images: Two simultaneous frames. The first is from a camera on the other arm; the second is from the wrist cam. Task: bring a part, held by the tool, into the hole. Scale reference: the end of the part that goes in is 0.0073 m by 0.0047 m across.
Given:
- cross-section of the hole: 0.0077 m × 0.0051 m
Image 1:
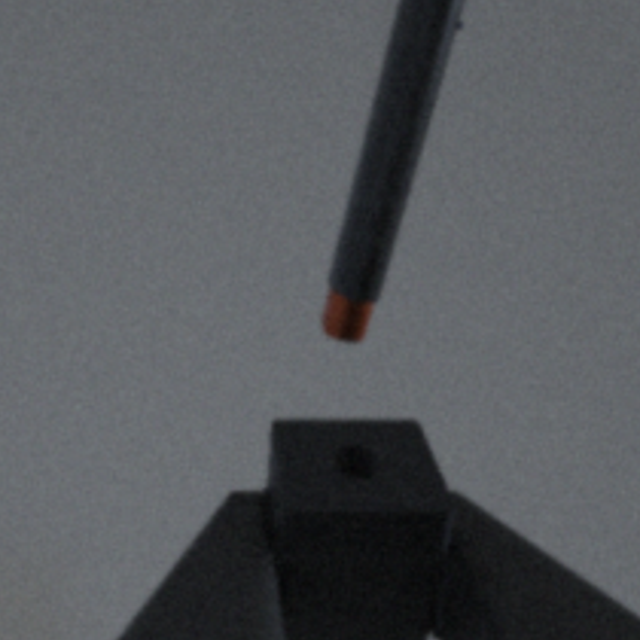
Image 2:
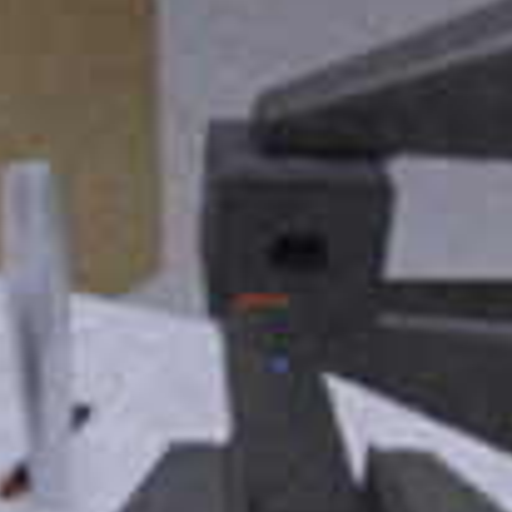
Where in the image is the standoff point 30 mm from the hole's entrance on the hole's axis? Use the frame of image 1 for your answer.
(391, 194)
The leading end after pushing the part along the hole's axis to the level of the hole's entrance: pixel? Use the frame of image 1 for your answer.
(330, 438)
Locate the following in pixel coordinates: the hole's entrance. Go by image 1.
(356, 461)
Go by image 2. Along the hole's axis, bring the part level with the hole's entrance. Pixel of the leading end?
(252, 271)
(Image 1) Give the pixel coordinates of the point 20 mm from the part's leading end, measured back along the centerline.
(393, 142)
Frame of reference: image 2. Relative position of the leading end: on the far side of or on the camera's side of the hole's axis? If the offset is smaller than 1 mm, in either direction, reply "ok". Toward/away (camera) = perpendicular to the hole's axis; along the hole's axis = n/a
ok
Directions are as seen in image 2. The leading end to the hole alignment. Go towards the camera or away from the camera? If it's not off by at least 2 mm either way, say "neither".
neither
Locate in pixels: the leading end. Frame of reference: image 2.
(262, 316)
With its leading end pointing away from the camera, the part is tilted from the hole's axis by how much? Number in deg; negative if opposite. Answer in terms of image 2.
10.0
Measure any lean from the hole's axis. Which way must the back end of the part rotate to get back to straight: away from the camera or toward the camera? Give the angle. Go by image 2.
Away from the camera, 10.0°
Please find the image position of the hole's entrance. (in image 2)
(299, 253)
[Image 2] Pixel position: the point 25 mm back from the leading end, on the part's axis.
(274, 379)
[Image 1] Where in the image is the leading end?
(341, 331)
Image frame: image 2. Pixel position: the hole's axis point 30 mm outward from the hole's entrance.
(331, 361)
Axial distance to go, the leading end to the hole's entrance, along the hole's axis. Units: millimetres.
14 mm
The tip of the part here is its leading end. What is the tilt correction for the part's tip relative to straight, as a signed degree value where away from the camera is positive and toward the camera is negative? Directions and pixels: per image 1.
+4.9°
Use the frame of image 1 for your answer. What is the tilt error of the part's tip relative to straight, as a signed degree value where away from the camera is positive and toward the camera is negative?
-4.9°
